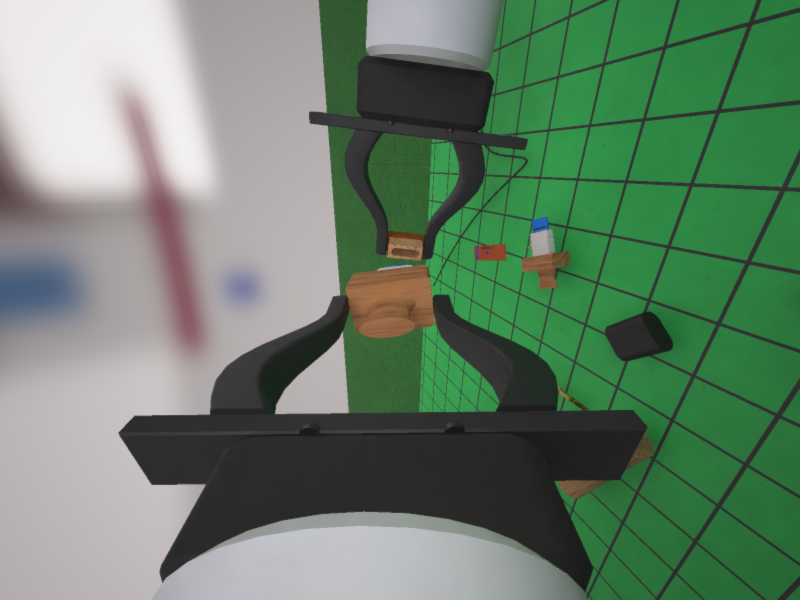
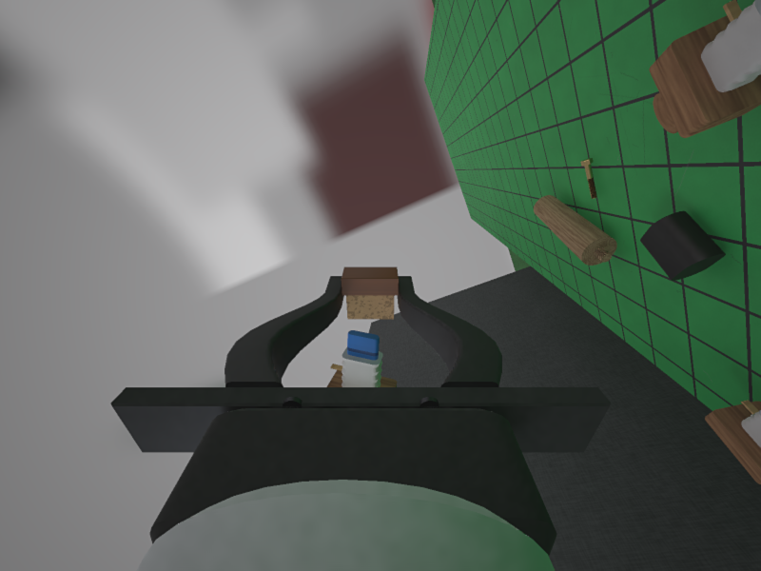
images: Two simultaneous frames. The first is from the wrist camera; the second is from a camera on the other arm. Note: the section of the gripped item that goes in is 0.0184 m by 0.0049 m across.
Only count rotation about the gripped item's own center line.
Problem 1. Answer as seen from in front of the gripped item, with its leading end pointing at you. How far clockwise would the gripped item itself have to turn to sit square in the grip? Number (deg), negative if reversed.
-8
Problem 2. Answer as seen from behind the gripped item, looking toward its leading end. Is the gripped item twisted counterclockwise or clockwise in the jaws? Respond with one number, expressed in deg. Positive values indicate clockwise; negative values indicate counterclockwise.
-8
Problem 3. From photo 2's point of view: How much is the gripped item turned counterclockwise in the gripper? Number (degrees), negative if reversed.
-8
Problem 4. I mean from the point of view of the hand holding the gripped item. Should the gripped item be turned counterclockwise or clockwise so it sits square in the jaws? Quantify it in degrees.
Clockwise, 8°
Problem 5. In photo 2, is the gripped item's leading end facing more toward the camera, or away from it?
Toward
